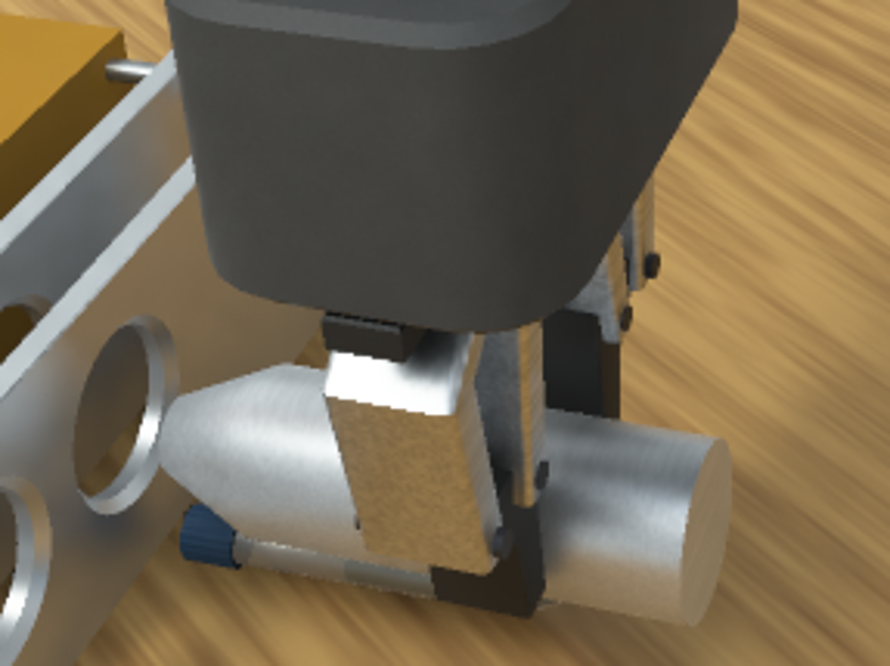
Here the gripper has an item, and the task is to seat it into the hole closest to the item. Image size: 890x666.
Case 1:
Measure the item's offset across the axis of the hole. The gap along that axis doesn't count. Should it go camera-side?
No.

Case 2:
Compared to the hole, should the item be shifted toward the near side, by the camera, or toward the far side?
Toward the far side, 4 mm.

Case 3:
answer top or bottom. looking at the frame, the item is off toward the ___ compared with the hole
bottom

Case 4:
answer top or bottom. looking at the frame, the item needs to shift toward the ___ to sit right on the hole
top
